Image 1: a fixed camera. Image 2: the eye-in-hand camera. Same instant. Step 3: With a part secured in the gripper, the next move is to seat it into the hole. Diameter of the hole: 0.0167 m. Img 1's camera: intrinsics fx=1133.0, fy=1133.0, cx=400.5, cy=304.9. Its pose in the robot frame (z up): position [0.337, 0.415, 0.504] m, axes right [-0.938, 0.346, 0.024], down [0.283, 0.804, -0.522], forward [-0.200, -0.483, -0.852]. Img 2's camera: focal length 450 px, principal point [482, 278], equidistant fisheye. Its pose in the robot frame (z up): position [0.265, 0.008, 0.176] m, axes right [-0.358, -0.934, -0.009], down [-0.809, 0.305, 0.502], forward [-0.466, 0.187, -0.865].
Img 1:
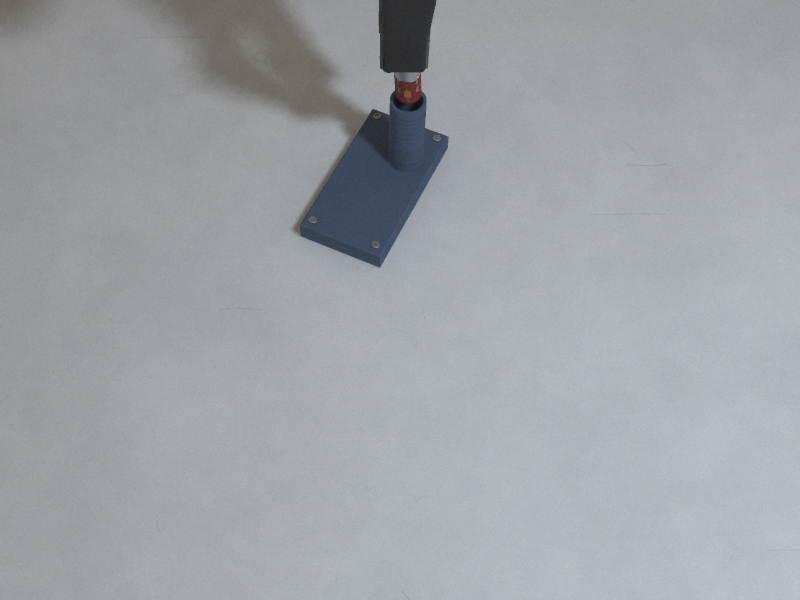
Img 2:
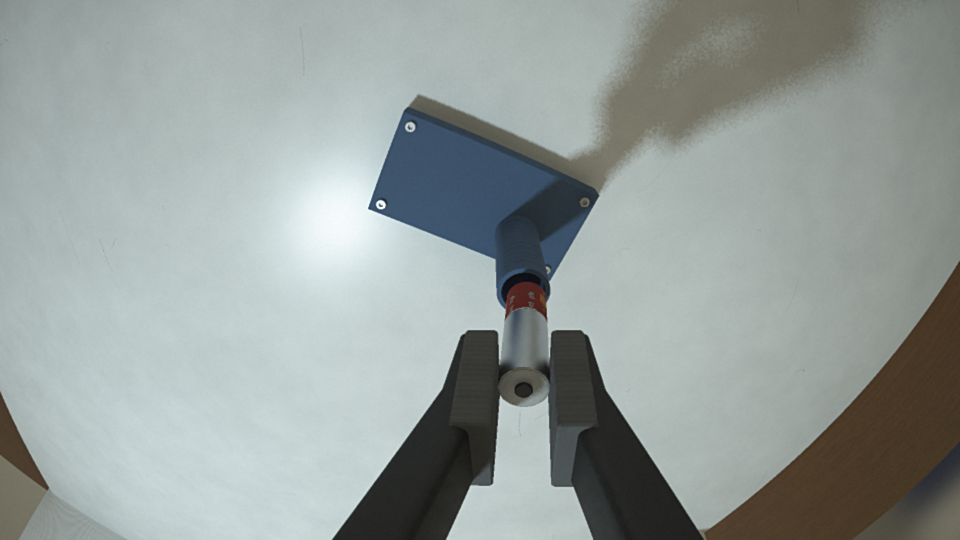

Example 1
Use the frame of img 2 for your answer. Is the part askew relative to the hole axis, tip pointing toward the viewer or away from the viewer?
Away

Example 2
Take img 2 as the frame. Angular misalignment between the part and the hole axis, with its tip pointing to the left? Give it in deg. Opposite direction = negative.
-4.4
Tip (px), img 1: [408, 93]
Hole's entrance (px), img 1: [408, 100]
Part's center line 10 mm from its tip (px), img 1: [407, 81]
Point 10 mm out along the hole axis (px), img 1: [408, 87]
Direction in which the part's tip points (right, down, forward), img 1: [0.04, 0.45, 0.89]
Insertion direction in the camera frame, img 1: [-0.02, 0.52, 0.85]
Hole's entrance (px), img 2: [523, 292]
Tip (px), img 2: [526, 298]
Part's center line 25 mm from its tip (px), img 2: [525, 337]
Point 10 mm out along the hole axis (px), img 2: [525, 307]
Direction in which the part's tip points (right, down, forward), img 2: [0.10, -0.44, 0.89]
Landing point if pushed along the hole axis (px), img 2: [525, 292]
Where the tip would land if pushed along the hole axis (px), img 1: [408, 98]

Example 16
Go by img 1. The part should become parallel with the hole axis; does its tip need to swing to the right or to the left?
Left

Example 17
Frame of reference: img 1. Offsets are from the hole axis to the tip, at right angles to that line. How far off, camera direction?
0.8 mm too far from the camera.

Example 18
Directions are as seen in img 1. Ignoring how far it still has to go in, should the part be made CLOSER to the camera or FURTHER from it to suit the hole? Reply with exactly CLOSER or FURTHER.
CLOSER
